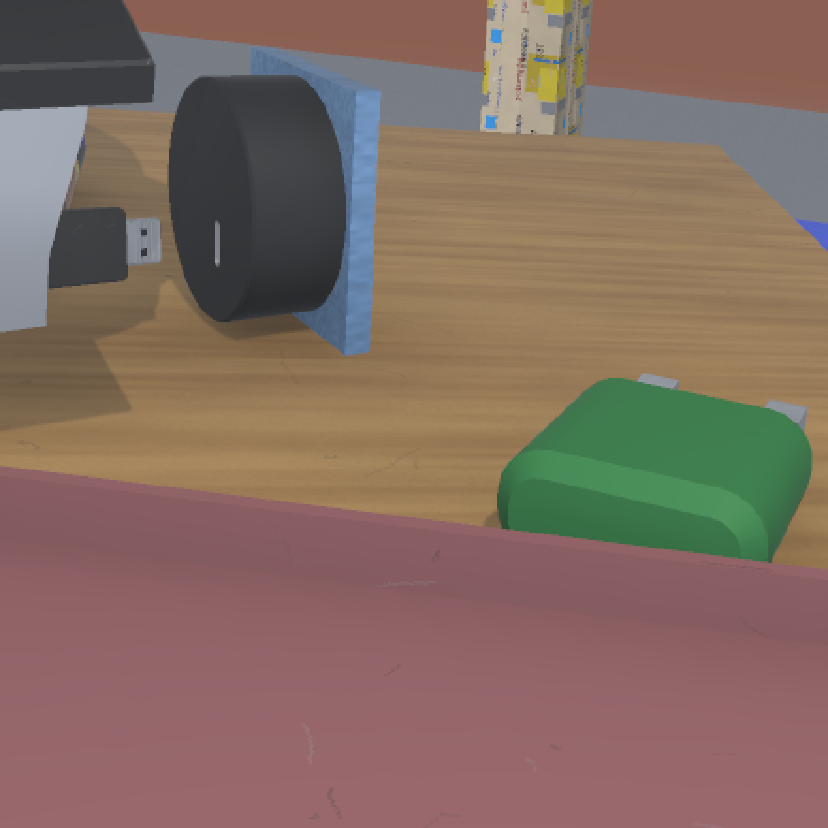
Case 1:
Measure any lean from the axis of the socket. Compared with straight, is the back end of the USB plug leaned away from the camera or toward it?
Toward the camera
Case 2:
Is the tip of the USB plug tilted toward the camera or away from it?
away
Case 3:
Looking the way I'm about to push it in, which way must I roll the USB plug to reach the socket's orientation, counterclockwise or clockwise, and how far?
Clockwise, 10°.
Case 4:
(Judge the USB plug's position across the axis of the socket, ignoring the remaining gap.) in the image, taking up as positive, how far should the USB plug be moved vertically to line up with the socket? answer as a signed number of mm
-2 mm
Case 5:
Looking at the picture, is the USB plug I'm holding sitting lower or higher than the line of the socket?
higher
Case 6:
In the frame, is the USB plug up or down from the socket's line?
It's up from the line in the frame.
